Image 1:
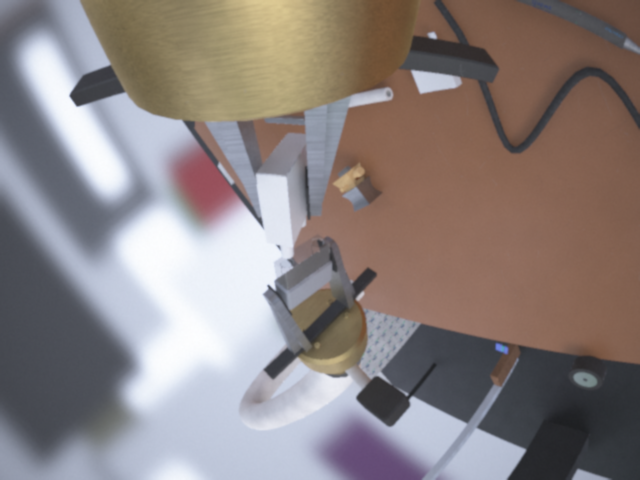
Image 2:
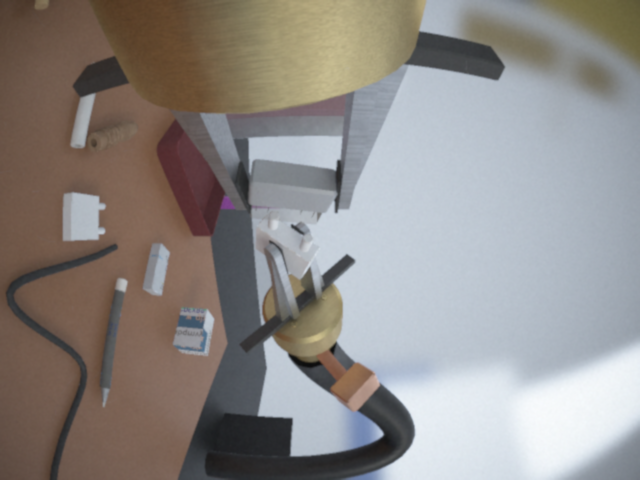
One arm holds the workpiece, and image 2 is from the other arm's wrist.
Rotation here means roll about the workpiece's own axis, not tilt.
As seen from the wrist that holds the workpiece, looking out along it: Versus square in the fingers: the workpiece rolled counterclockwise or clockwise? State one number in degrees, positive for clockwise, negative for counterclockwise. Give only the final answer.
14
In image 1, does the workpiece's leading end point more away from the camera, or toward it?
Away
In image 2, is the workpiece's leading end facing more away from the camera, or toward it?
Toward
